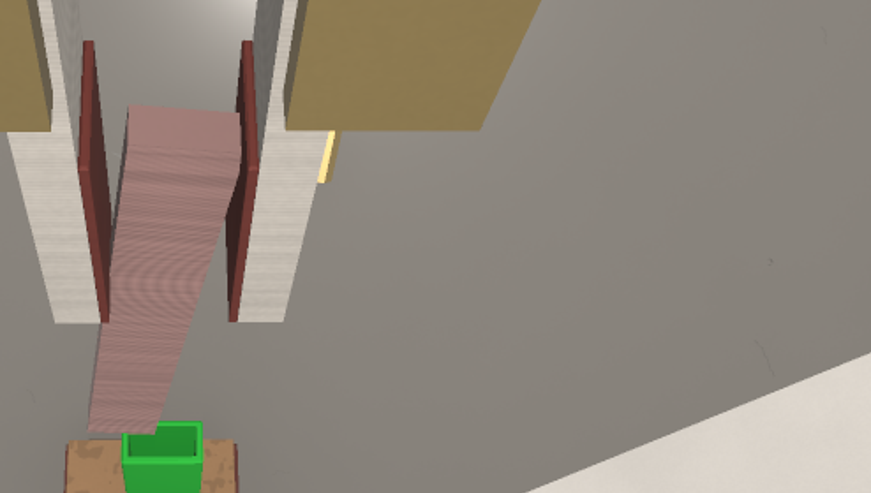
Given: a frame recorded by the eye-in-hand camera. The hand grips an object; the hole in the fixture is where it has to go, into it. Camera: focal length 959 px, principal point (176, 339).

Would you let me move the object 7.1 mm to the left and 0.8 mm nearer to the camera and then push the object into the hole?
No. That move goes the wrong way. Tilt the object's tail end 7° to the left, pivoting on its leading end. Move the object 7.1 mm to the right and 0.8 mm nearer to the camera. Then slide it straight in.

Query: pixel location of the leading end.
(121, 420)

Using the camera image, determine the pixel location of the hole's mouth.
(162, 441)

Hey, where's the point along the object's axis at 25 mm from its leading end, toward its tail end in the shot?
(134, 362)

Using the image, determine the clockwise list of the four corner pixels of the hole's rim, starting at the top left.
(128, 426), (196, 425), (196, 456), (127, 456)

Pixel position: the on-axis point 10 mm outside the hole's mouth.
(161, 422)

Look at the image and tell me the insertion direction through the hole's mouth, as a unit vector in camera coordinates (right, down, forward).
[-0.01, 0.42, 0.91]

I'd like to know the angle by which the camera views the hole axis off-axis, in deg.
19

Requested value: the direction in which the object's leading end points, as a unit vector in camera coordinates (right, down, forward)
[-0.13, 0.43, 0.89]

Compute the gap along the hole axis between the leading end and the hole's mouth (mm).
10.8

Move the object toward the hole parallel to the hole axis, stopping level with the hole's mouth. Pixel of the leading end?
(124, 440)
